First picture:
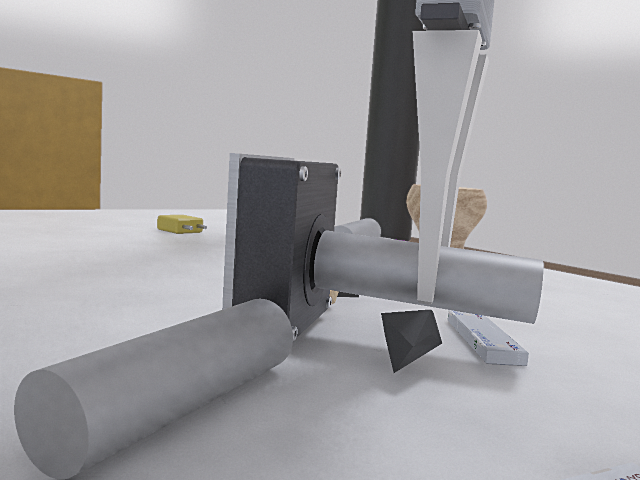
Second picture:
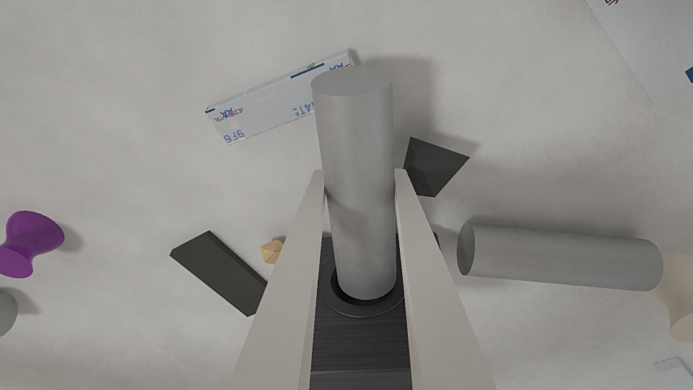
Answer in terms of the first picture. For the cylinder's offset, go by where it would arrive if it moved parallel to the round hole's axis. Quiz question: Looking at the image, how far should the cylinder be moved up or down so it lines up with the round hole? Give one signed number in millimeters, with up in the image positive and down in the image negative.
-1 mm

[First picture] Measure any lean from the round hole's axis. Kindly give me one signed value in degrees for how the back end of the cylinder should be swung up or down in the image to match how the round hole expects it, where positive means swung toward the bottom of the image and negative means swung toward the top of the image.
-2°

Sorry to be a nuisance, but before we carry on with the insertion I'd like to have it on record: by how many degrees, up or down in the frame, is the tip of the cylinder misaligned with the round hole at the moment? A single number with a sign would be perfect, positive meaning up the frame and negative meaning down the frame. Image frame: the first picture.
+2°

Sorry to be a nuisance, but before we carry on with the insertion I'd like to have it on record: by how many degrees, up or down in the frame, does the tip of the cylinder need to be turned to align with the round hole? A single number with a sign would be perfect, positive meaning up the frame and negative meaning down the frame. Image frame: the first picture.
-2°

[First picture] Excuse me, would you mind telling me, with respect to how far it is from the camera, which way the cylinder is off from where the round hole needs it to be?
Too near the camera
